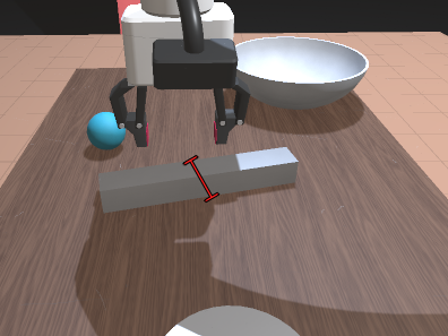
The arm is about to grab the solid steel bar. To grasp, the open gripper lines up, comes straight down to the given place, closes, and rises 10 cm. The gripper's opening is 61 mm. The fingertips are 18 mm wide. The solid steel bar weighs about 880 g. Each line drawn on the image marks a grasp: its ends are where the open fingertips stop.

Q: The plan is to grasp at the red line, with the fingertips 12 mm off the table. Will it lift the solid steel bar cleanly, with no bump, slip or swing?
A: Yes.
